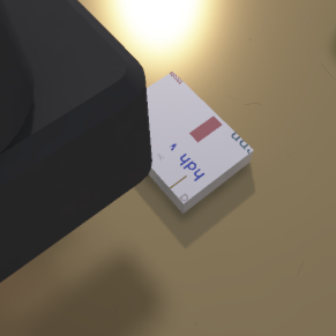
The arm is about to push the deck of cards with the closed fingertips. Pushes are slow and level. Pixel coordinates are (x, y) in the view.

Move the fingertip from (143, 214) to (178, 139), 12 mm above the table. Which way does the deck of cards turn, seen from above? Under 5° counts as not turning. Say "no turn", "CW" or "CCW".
CCW
